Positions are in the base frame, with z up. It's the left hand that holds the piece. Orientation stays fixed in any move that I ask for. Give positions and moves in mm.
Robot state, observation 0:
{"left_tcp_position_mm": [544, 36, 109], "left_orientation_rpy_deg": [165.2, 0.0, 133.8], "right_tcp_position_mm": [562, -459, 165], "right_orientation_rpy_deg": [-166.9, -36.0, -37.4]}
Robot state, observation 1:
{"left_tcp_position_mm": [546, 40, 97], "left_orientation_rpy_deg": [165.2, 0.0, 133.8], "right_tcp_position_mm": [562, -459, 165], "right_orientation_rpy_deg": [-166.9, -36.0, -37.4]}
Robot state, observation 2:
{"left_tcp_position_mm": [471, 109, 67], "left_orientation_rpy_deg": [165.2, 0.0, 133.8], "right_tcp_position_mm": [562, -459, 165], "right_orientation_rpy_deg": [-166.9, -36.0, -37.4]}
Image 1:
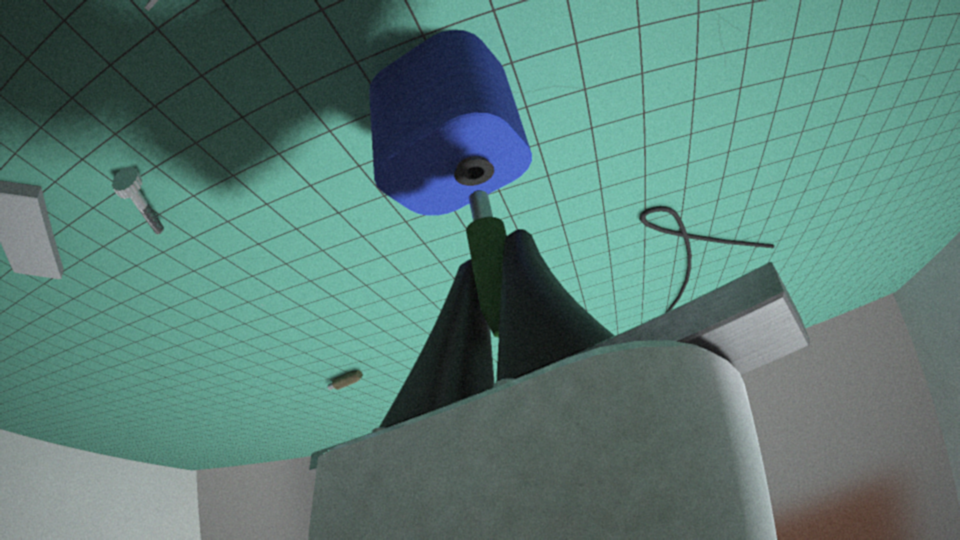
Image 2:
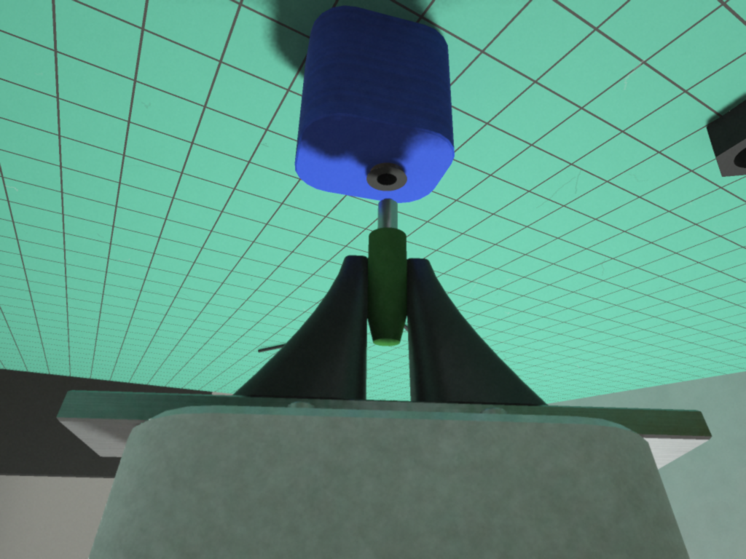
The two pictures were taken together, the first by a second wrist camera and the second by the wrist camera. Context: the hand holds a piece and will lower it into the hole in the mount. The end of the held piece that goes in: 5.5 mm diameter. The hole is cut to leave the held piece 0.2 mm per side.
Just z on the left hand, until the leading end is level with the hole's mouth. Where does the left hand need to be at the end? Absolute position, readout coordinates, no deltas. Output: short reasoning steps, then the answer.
Now at [471, 109, 67]
Move by [0, 0, -8]
x: 471 + 0 = 471
y: 109 + 0 = 109
z: 67 - 8 = 59
Answer: [471, 109, 59]
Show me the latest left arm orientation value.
[165.2, 0.0, 133.8]
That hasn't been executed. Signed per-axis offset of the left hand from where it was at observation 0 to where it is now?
[-73, 73, -42]
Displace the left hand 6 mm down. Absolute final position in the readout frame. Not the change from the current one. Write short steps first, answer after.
Now at [471, 109, 67]
Move by [0, 0, -6]
x: 471 + 0 = 471
y: 109 + 0 = 109
z: 67 - 6 = 61
Answer: [471, 109, 61]
